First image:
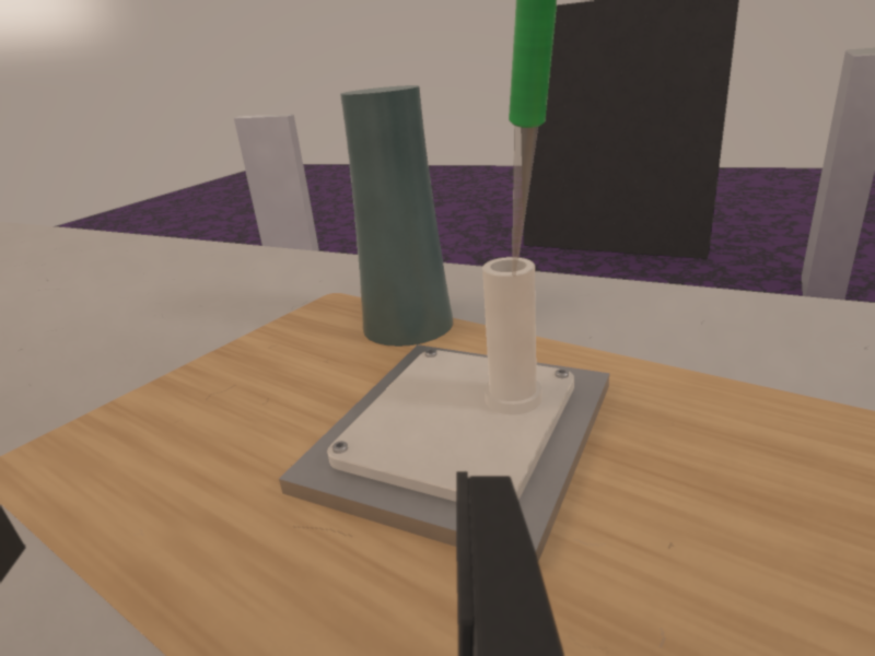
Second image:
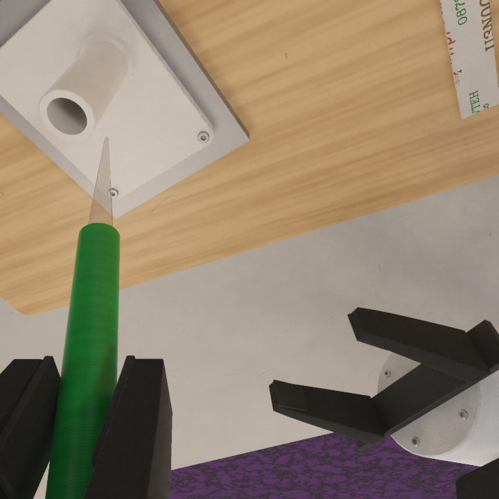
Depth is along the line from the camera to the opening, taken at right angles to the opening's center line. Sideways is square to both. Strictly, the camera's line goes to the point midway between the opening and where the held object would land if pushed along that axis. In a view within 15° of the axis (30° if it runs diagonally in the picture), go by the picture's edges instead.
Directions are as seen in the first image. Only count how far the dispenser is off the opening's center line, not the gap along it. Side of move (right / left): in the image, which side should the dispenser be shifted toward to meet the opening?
Left
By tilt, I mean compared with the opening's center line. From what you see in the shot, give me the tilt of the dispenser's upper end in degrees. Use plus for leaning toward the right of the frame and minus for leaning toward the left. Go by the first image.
5°
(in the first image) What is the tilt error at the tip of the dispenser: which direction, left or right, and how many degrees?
Left, 5°
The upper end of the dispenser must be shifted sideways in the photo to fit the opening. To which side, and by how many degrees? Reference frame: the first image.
Left, 5°
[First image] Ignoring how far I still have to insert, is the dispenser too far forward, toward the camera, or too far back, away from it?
It's too far forward.
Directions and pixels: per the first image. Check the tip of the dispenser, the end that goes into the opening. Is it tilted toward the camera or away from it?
Away from it
